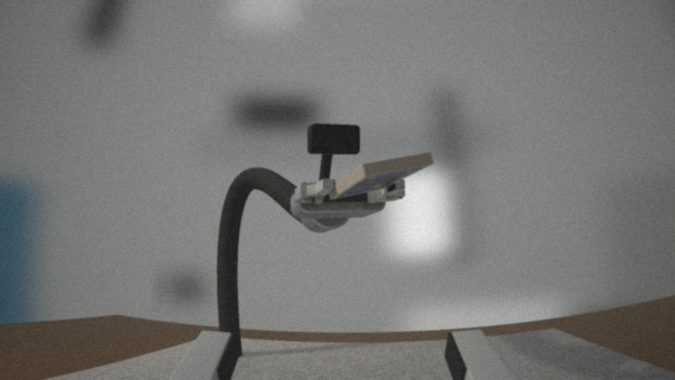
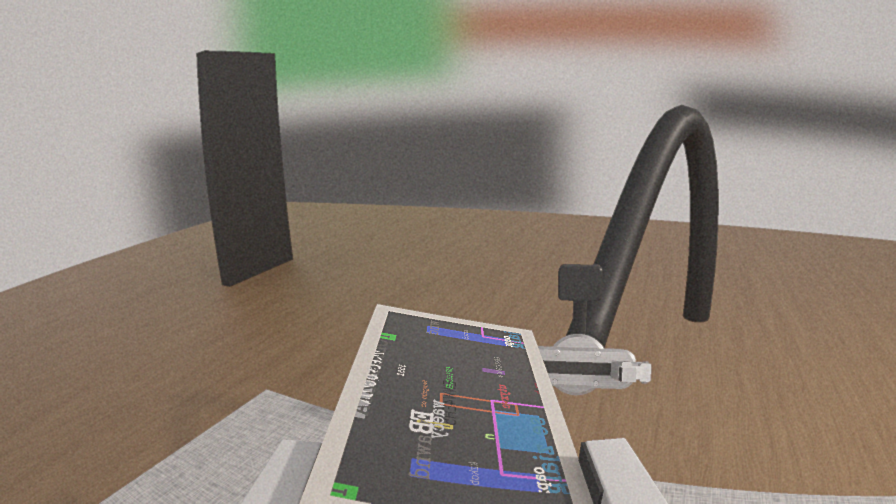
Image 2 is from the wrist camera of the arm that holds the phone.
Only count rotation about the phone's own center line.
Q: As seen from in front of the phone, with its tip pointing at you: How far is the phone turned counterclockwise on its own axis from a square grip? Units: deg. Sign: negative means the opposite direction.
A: 11
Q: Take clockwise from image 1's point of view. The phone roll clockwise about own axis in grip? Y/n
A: no
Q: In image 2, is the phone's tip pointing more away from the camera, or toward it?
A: away
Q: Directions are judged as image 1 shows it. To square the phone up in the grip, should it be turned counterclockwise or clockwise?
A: clockwise
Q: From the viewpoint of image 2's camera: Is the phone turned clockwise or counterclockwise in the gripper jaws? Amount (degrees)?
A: 11 degrees clockwise
